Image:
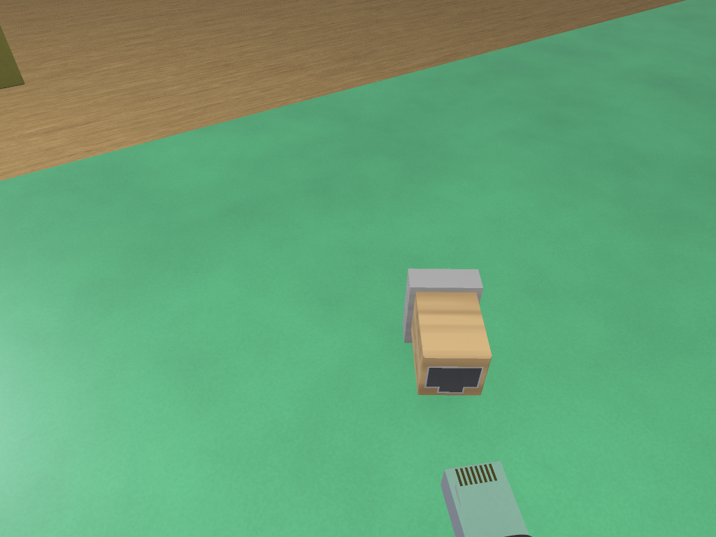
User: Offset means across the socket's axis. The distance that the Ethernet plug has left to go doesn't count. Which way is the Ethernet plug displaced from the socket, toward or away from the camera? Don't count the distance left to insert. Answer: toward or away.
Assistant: toward
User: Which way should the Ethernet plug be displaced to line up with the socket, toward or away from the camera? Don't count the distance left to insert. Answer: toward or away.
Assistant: away
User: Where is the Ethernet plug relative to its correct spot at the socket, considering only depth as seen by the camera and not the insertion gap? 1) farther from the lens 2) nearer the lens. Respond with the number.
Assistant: 2
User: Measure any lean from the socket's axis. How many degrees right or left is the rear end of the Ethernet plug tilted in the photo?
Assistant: 9° right.
